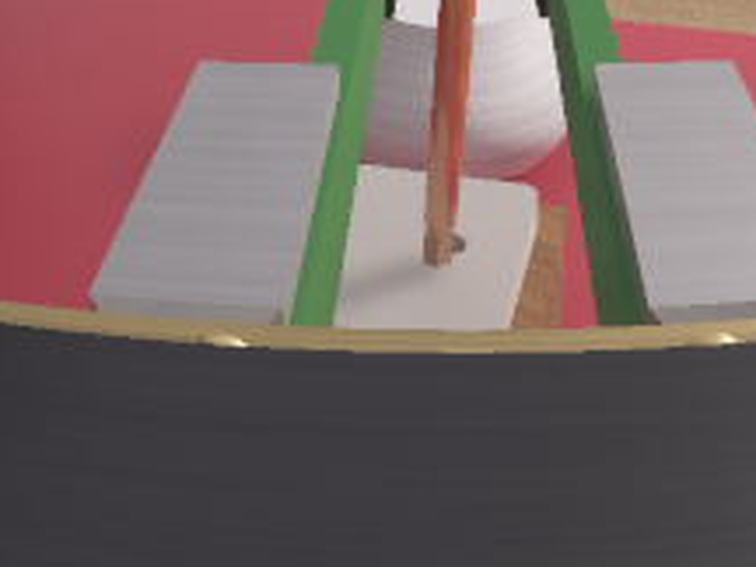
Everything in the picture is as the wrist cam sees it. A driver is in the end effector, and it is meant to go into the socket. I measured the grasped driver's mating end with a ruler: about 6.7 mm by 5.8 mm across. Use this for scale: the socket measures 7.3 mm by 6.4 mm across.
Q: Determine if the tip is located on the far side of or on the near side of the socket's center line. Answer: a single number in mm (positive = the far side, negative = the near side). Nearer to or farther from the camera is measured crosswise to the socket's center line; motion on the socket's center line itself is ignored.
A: -6.8
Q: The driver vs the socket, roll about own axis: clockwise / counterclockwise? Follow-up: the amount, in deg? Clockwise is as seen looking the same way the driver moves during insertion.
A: Unclear from this view: probably between 15° clockwise and 29° counterclockwise. A closer look or another angle would help.
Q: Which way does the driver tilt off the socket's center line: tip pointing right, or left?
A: left
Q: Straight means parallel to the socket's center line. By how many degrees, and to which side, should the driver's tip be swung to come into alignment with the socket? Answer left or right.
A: 4 degrees, right
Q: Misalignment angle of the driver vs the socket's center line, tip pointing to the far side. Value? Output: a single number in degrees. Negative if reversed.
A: 3
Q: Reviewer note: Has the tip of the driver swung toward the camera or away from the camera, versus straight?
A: The tip has swung 3° away from the camera.
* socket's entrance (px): [449, 243]
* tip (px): [437, 258]
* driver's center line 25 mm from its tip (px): [444, 162]
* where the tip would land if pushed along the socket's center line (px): [437, 263]
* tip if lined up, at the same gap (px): [449, 238]
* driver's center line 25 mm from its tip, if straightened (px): [435, 158]
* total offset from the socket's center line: 7.3 mm
